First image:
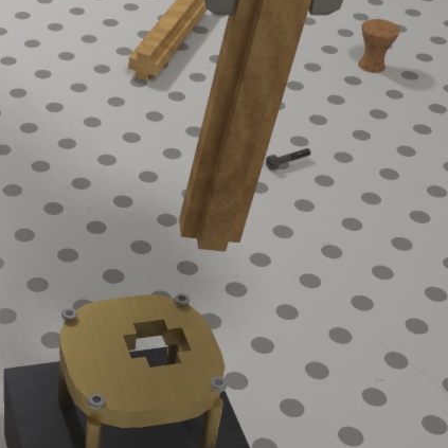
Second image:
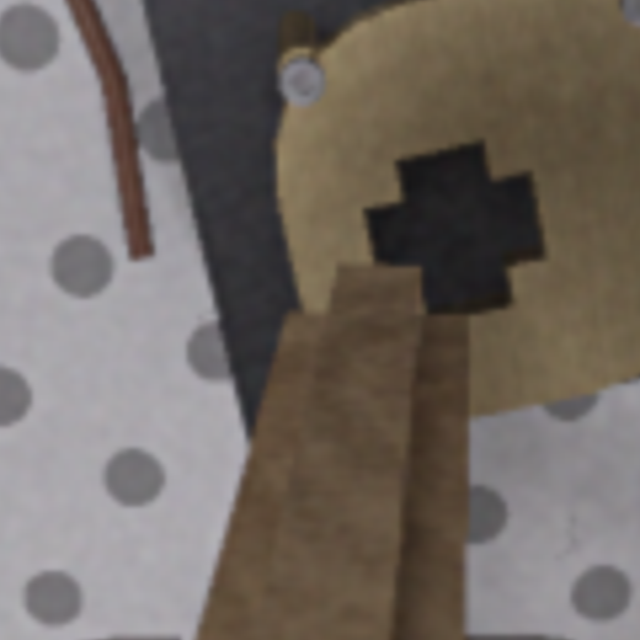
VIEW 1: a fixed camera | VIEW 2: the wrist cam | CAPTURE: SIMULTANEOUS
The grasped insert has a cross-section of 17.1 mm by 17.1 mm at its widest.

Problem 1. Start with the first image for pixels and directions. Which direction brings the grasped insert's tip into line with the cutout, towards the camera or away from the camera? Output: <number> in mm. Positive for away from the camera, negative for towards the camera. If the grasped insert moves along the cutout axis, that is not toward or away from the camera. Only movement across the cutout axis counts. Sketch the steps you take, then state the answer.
The first image: tip at (208, 232), cutout at (156, 342)
The second image: tip at (377, 351), cutout at (455, 234)
Let g be the gap along the axis, d the offset away from the first image's camera, and s the offset to the right in the first image
s ≈ 10.7 mm
In the first image it looks 33.5 mm out along the axis: 0.7 g + 0.71 d - 0.02 s = 33.5
In the second image it looks 7.6 mm out along the axis: 0.24 g + 0.83 d - 0.51 s = 7.6
Solving: g = 45.6 mm, d = 2.6 mm
Answer: -2.6

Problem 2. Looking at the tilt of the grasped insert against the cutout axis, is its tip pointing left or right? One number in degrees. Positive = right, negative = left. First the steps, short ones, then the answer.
Tip at (208, 232)
50 mm back along its center line: (248, 84)
If it were straight, that would be at (231, 84)
The difference has a component of 16.8 px right
At about 3.92 px/mm, that's 16.8 / 3.92 = 4.3 mm
Its rear end leans asin(4.3 / 50) = 5° that way, so its tip points left
Answer: -5

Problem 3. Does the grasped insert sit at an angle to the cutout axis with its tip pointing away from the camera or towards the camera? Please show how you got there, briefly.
If it were straight, the grasped insert would be seen about 51° from end-on
It's seen about 53° from end-on
Its rear end leans 53 - 51 = 2° away from the camera, so its tip points towards the camera
Answer: towards

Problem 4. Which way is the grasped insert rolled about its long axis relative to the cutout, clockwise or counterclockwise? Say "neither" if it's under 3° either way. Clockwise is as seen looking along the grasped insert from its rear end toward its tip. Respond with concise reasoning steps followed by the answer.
Across its tip, its midline runs from (181, 229) to (236, 235)
Matched to the cutout, that would run from (182, 233) to (234, 231)
So it's rolled about 13° clockwise
Answer: clockwise

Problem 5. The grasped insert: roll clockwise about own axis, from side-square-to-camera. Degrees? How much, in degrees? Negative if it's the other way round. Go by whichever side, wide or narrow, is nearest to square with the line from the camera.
-15
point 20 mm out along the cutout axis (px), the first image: (162, 296)
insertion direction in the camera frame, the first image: [-0.01, 0.77, 0.64]
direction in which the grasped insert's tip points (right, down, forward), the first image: [-0.10, 0.77, 0.63]
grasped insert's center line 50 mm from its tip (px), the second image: (350, 542)
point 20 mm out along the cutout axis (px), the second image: (471, 276)
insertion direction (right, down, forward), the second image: [0.02, -0.39, 0.92]
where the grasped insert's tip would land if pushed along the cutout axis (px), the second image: (357, 244)
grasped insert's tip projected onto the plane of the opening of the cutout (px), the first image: (191, 341)
